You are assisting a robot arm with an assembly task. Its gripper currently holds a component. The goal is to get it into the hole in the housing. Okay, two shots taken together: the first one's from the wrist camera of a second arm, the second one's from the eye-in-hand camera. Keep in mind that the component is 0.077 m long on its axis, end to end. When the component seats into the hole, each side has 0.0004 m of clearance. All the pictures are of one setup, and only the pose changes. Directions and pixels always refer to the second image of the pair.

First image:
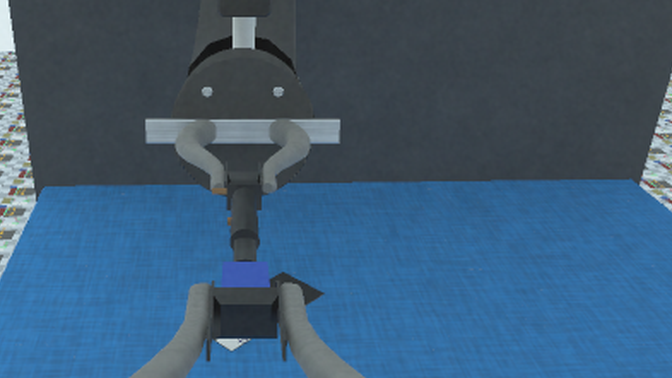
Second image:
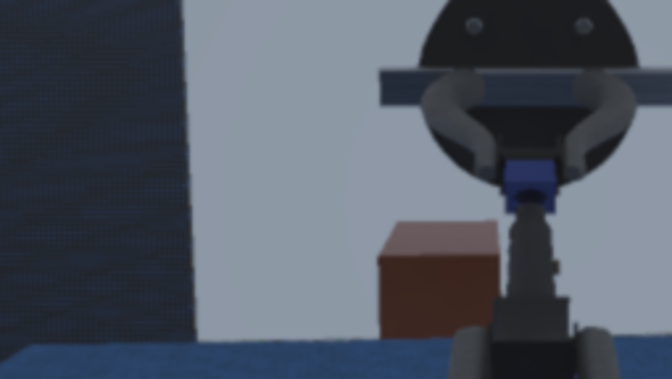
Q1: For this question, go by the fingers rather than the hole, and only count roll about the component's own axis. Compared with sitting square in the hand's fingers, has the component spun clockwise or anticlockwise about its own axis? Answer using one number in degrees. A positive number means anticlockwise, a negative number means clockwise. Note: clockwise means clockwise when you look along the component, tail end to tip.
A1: 0.0

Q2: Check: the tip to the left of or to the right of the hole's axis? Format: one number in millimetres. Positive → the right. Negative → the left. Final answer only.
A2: 0.0

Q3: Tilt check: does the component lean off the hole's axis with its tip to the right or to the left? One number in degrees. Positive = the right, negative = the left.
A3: 0.0
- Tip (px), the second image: (530, 208)
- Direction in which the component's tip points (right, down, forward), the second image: [-0.01, -0.29, 0.96]

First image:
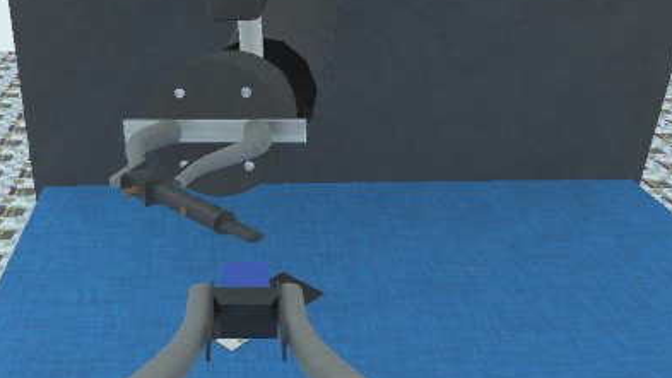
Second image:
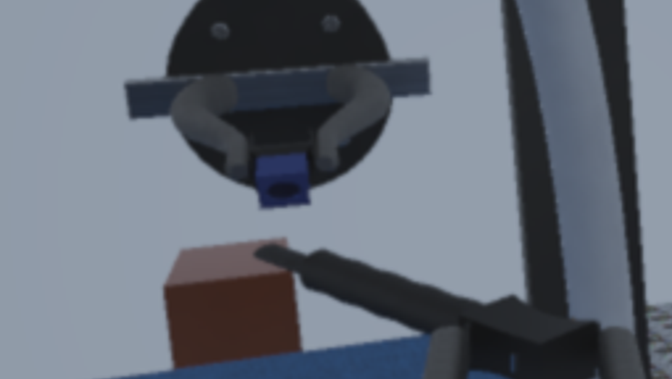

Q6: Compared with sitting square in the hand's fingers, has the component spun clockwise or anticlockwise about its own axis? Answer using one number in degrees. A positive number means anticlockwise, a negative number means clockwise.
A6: 1.0

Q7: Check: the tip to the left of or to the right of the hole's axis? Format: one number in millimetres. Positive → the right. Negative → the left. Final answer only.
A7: -3.1

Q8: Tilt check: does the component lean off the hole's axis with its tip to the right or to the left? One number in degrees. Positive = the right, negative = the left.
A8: -33.8
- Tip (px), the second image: (266, 251)
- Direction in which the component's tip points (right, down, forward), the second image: [-0.73, -0.18, 0.66]

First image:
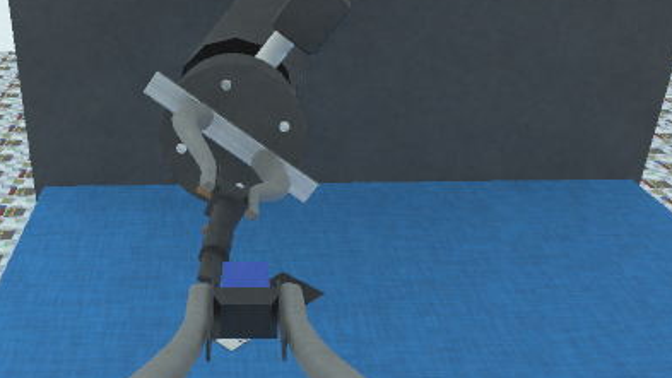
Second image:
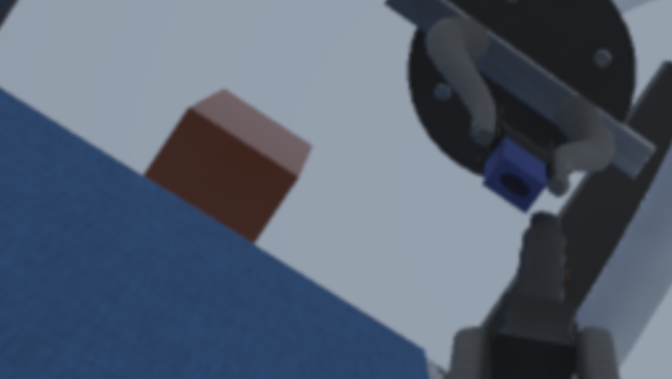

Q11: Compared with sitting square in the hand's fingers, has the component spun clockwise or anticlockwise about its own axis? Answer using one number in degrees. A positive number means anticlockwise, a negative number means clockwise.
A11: -9.7

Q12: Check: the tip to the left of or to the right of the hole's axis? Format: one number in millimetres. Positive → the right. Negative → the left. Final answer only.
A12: 6.3

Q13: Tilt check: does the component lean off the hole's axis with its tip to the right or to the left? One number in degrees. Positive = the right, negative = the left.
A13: 2.3
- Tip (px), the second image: (545, 217)
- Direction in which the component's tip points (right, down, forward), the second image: [0.03, -0.27, 0.96]

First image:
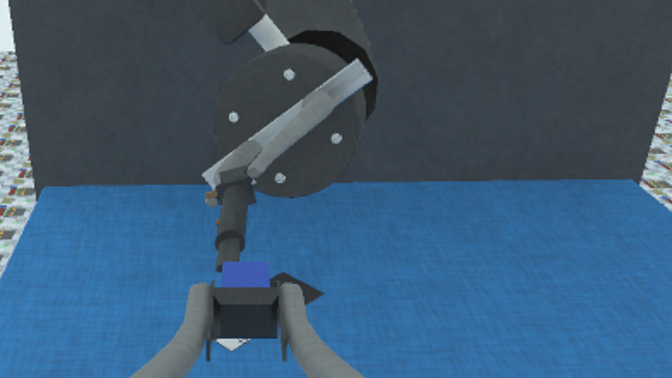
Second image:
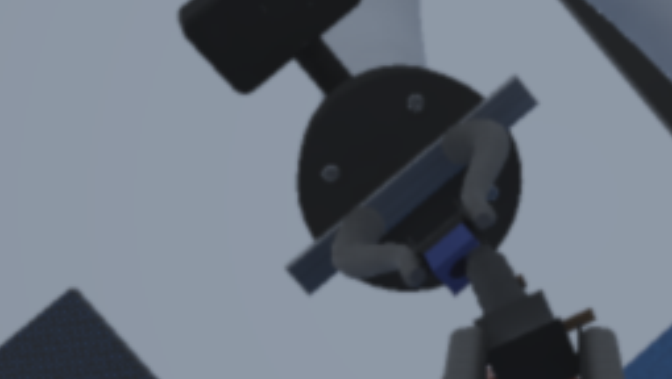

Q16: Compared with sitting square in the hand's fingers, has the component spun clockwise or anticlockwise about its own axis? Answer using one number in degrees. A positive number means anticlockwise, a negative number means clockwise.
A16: 23.1

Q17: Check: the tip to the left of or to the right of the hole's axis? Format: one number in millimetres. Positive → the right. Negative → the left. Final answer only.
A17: 2.9

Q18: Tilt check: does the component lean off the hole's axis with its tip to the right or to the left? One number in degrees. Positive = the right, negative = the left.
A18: 2.2
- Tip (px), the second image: (478, 252)
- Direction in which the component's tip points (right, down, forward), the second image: [-0.15, -0.16, 0.98]

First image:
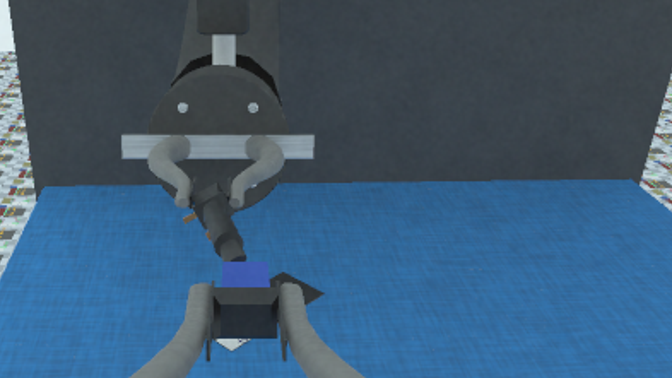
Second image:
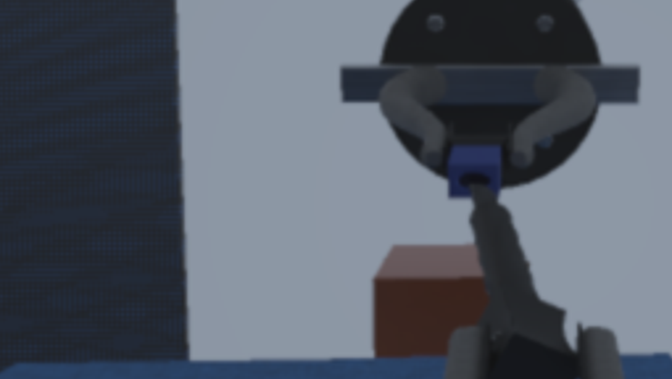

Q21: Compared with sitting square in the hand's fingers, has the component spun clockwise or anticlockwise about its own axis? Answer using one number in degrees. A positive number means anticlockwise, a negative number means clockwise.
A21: -27.8

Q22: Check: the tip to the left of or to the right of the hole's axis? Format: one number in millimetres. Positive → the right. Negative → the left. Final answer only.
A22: 2.2

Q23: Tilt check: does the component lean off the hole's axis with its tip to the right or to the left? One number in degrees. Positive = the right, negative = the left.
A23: -7.7
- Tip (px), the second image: (482, 191)
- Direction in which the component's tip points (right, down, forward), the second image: [-0.14, -0.34, 0.93]

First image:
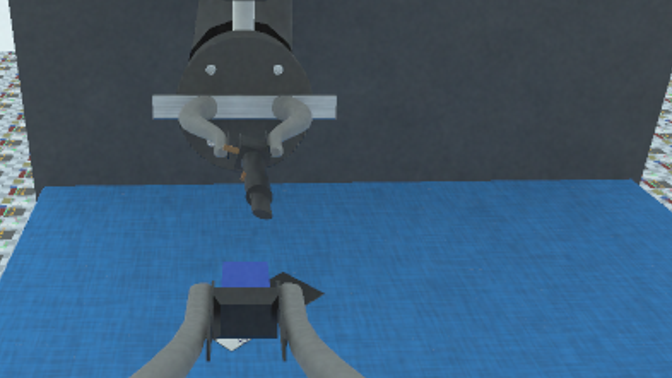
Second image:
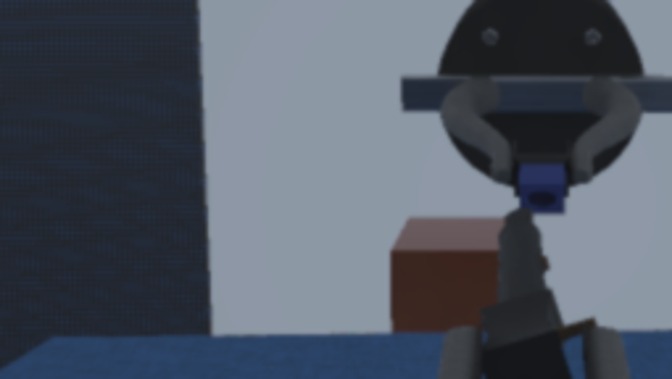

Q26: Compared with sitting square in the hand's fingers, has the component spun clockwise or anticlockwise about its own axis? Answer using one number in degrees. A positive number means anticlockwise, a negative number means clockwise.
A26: 17.4

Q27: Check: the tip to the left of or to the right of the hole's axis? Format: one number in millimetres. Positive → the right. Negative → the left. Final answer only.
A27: -5.2

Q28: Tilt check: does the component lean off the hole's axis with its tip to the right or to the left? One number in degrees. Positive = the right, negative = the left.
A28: -1.7
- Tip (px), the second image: (518, 214)
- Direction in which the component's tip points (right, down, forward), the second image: [-0.03, -0.28, 0.96]
